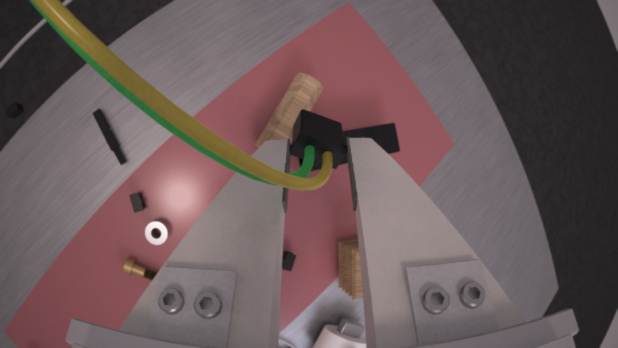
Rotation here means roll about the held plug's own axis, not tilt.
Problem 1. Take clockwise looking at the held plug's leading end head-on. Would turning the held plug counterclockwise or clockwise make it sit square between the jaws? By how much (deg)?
26° clockwise
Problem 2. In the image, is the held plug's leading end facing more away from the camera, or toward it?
away
